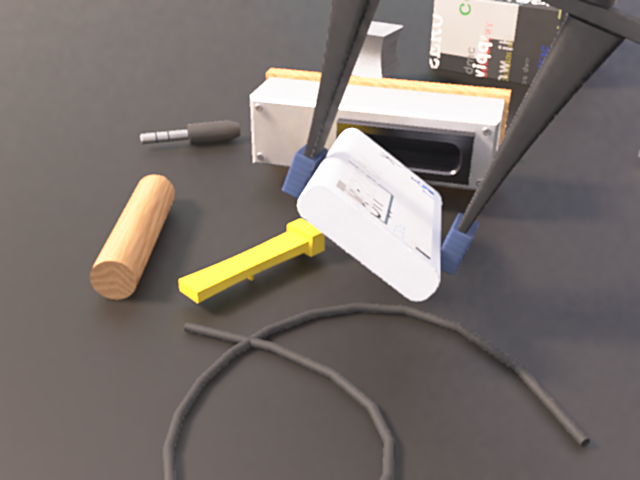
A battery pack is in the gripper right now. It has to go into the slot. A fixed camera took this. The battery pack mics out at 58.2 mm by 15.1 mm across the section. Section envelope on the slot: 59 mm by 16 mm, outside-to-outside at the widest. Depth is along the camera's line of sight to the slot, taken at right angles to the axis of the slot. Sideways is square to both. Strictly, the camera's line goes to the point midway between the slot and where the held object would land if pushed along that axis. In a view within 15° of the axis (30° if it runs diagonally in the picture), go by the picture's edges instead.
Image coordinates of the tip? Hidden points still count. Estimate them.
[388, 173]
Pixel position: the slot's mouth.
[402, 153]
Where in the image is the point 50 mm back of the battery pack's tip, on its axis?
[379, 204]
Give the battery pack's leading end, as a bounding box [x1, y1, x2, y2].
[337, 129, 439, 216]
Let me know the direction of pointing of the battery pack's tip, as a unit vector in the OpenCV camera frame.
[0.16, -0.33, 0.93]
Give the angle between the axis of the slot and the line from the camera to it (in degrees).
24°
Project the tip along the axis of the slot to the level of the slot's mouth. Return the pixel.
[400, 148]
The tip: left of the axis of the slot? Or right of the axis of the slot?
left
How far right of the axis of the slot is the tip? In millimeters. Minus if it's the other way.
-1.7
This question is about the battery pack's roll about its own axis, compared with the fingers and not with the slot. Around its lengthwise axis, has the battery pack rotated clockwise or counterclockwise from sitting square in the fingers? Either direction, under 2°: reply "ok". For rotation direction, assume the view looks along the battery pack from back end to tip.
clockwise
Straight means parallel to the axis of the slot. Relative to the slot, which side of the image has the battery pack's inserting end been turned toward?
Left
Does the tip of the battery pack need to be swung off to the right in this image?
Yes.
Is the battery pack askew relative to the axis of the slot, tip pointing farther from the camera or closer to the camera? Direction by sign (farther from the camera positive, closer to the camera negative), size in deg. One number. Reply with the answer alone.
11
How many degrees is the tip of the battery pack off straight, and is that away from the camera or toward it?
11°, away from the camera
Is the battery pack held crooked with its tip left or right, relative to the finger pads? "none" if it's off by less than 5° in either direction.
left
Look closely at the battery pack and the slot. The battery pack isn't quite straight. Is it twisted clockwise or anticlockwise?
clockwise
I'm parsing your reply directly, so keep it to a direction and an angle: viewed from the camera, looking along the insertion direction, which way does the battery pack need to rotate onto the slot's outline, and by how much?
counterclockwise 34°
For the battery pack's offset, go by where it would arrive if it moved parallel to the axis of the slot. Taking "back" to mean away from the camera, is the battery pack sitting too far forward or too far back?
too far forward
